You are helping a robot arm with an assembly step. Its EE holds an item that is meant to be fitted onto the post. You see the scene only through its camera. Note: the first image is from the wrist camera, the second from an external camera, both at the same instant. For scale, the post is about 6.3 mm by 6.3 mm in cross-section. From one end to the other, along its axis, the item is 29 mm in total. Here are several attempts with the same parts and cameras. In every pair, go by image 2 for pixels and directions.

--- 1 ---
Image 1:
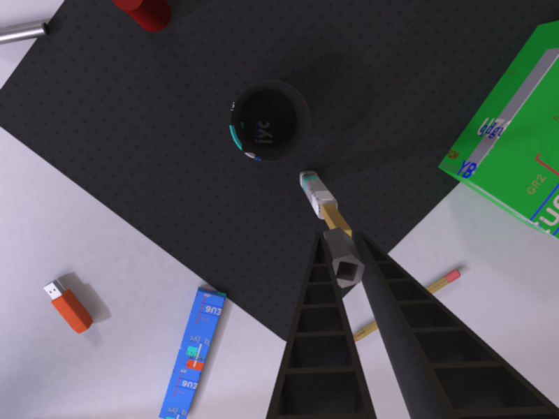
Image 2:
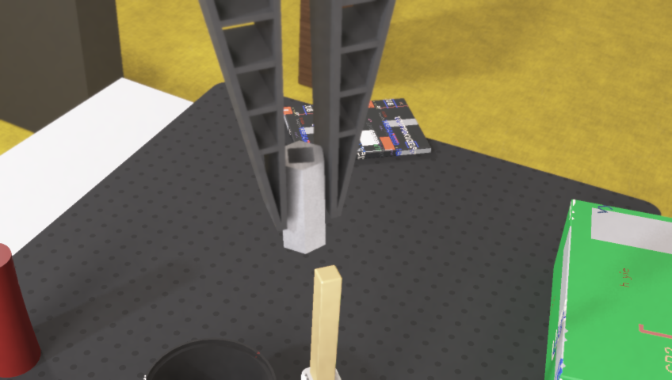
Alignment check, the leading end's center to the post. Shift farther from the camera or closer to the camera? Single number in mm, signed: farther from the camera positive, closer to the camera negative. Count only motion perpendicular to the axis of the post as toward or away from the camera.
-0.5

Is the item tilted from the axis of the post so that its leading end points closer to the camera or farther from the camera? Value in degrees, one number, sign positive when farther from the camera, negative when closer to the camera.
2
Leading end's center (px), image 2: (303, 238)
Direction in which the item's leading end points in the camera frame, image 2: [0.00, 0.78, 0.62]

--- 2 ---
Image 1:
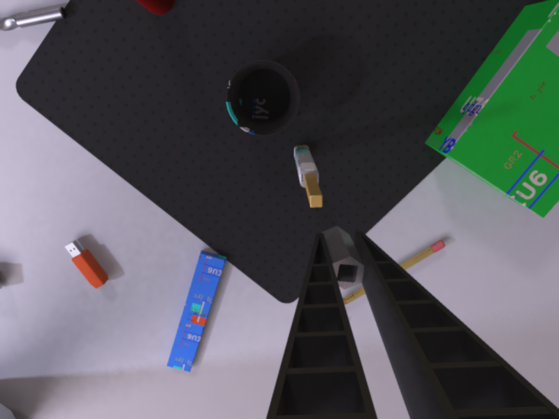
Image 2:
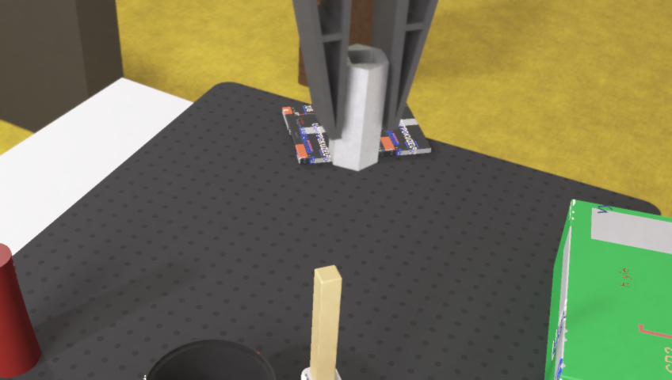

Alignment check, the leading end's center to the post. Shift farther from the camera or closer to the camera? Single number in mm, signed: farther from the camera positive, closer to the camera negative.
1.6

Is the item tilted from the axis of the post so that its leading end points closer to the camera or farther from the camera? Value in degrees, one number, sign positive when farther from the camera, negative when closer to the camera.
0
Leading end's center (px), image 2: (352, 156)
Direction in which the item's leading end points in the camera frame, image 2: [-0.07, 0.80, 0.59]

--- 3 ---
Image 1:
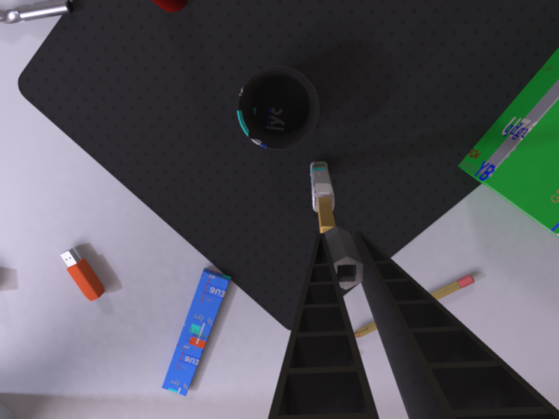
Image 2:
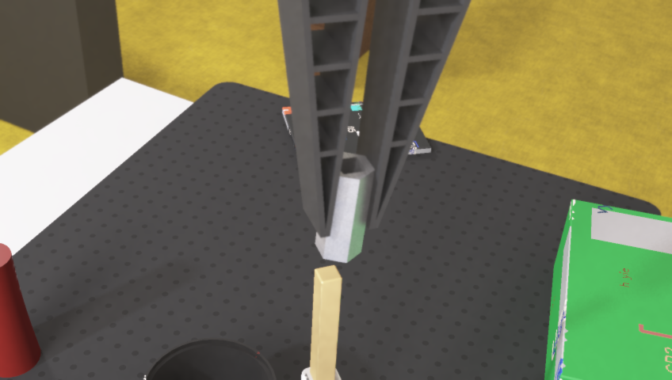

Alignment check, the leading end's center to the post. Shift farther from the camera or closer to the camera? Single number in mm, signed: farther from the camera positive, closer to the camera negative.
-1.5

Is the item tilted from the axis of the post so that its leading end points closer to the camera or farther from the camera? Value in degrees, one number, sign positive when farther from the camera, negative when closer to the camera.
-1
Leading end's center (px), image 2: (337, 248)
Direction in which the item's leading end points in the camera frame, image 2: [-0.11, 0.80, 0.59]

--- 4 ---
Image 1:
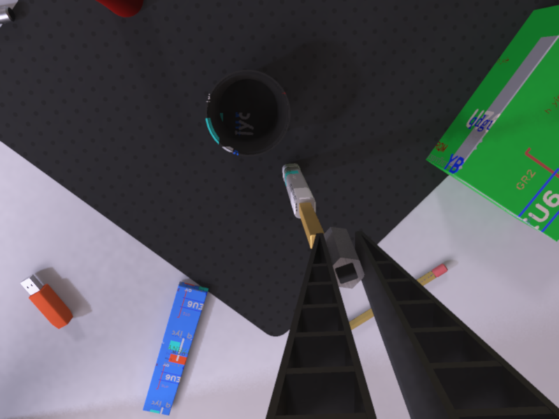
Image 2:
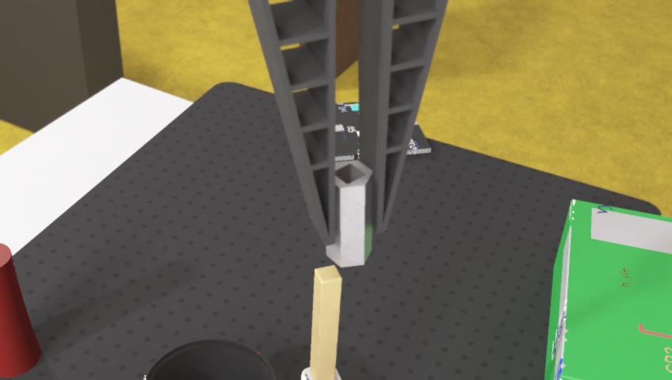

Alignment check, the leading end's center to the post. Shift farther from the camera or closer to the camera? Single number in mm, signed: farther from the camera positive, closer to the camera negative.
-4.6

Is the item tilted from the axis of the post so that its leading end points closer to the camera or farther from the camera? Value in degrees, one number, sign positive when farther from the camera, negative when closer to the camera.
2
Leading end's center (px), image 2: (349, 253)
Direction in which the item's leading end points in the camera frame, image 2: [0.01, 0.78, 0.62]

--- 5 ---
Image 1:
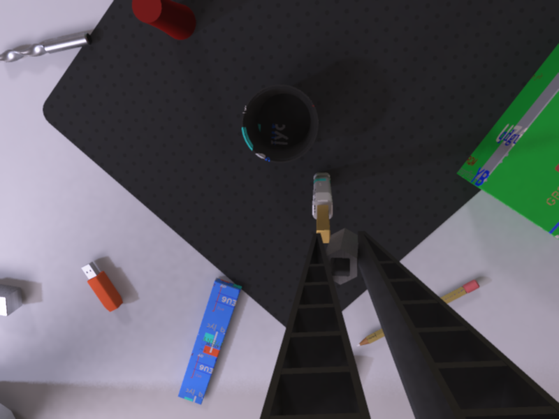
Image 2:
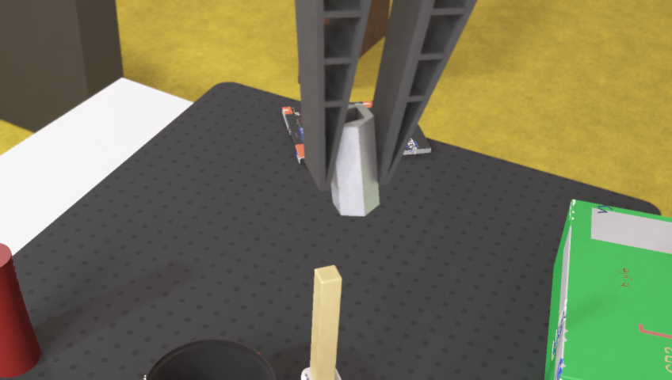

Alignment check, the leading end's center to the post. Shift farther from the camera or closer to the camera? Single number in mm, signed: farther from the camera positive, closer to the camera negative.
-7.6

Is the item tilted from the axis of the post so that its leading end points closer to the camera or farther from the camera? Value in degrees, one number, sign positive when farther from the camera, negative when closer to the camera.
-1
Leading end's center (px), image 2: (356, 204)
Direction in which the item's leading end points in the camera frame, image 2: [0.08, 0.81, 0.58]
